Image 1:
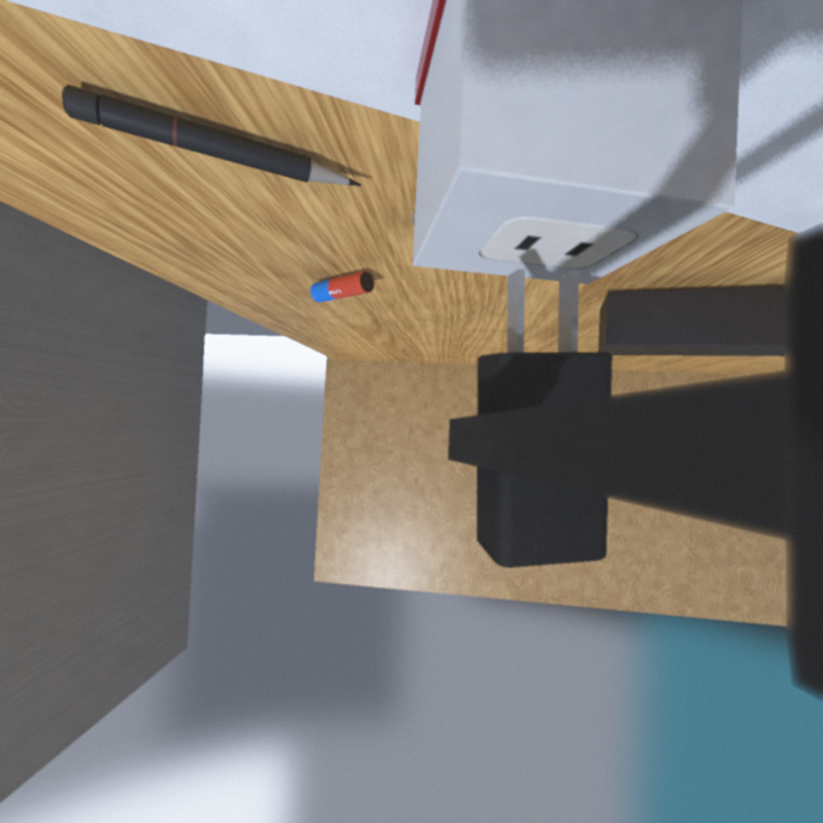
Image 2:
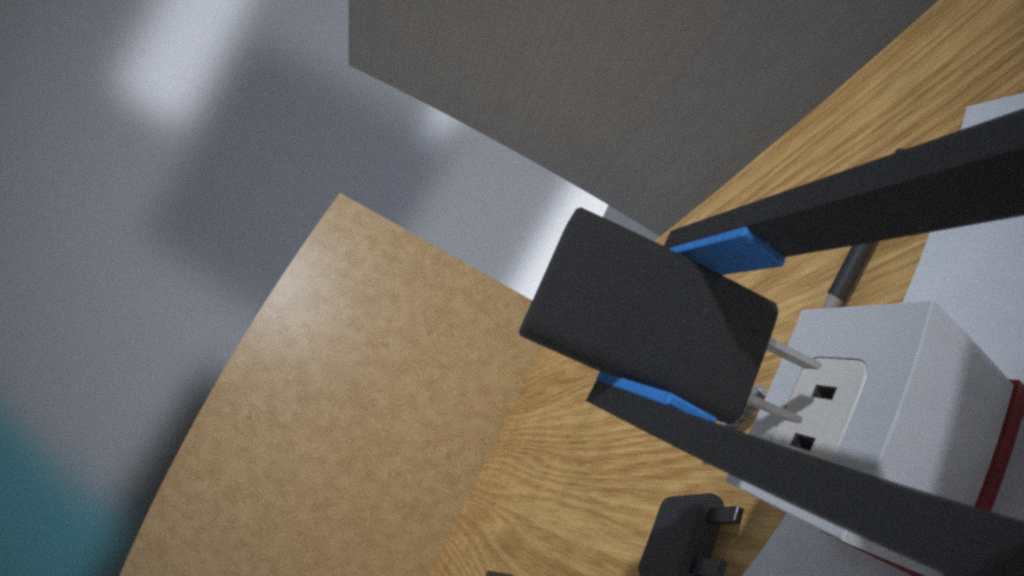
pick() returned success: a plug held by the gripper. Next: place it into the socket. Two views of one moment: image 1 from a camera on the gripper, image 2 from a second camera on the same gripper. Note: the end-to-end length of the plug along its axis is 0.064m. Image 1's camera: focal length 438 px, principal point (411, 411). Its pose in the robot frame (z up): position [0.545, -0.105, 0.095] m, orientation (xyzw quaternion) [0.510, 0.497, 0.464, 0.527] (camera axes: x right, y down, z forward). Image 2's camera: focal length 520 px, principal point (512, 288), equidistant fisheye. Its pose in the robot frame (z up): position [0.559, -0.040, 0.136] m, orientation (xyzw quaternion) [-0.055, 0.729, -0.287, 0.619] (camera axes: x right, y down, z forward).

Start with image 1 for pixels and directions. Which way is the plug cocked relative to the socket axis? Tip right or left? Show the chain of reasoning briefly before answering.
Tip at (542, 272)
50 mm back along its center line: (539, 489)
If it were straight, that would be at (532, 494)
The difference has a component of 6.6 px right
At about 4.54 px/mm, that's 6.6 / 4.54 = 1.5 mm
Its rear end leans asin(1.5 / 50) = 2° that way, so its tip points left
Answer: Left
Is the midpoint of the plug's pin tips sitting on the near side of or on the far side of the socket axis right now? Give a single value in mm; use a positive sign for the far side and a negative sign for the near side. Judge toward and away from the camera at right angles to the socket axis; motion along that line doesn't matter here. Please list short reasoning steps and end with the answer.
Image 1: tip at (542, 272), socket at (553, 246)
Image 2: tip at (804, 393), socket at (813, 416)
Let g be the gap along the axis, d the offset away from image 1's camera, and s the offset to the right in image 1
s ≈ -2.0 mm
In image 1 it looks 5.5 mm out along the axis: 0.93 g + 0.37 d = 5.5
In image 2 it looks -3.6 mm across the axis (down is positive): 0.61 d + 0.8 s = -3.6
Solving: g = 7.2 mm, d = -3.3 mm
Answer: -3.3
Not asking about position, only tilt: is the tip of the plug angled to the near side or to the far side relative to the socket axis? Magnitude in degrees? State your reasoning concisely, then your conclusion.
If it were straight, the plug would be seen about 71° from end-on
It's seen about 78° from end-on
Its rear end leans 78 - 71 = 7° to the far side, so its tip points to the near side
Answer: Near side, 7°
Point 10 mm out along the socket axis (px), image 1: (551, 289)
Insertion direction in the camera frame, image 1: [0.05, -1.00, 0.02]
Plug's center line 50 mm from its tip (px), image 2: (612, 302)
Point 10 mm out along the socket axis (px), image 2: (785, 399)
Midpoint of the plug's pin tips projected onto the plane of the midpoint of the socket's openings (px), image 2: (824, 405)
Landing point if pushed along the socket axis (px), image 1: (544, 241)
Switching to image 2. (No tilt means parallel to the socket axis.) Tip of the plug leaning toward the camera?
Yes
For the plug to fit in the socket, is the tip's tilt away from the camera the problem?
No
